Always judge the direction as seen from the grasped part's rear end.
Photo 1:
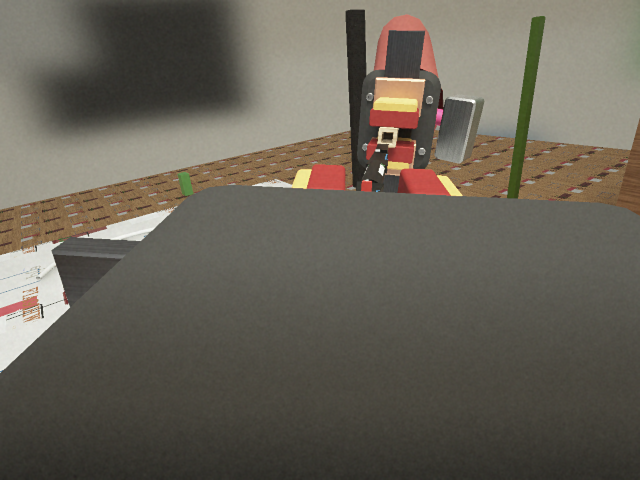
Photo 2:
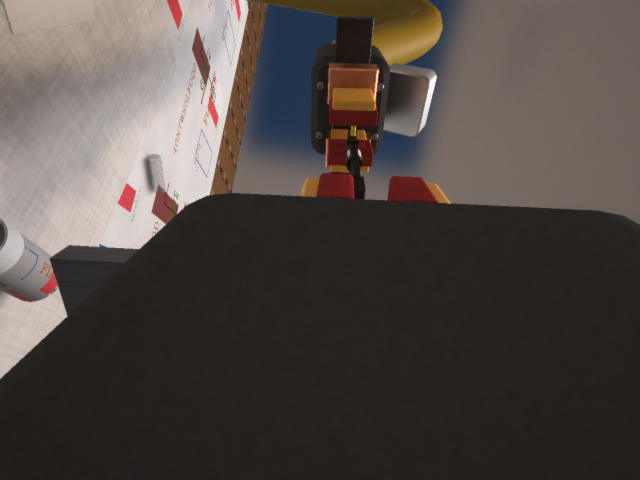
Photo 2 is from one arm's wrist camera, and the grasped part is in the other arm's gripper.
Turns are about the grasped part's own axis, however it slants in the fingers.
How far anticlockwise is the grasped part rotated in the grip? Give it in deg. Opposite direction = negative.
0.7
